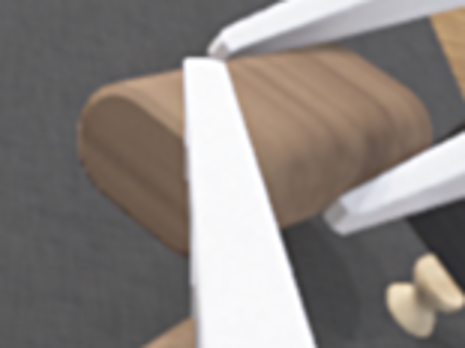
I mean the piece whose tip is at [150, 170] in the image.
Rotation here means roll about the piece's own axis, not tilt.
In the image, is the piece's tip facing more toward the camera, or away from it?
Toward
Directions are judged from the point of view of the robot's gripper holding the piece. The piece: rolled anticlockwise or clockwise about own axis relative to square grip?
Clockwise
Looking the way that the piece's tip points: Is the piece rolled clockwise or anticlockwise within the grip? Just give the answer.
Clockwise
